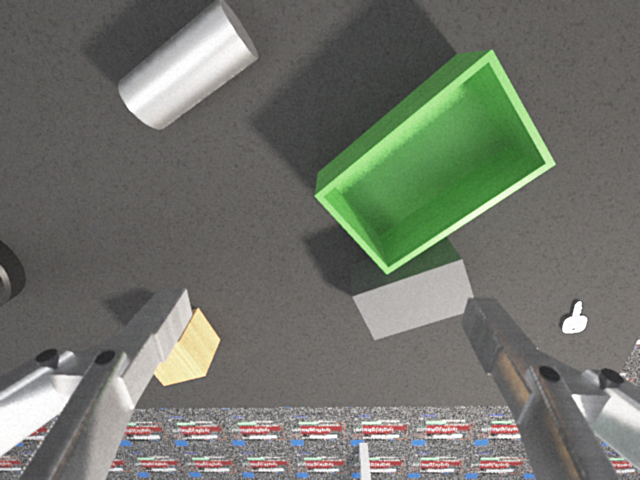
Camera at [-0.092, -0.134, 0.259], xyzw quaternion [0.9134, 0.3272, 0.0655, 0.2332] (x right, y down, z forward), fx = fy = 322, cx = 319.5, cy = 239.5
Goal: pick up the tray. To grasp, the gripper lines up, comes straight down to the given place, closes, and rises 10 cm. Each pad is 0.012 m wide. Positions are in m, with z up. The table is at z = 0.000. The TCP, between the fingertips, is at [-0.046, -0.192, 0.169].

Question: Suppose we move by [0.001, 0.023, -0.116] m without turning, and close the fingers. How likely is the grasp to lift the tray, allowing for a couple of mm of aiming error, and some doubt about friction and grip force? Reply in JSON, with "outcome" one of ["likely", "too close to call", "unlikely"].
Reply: {"outcome": "too close to call"}
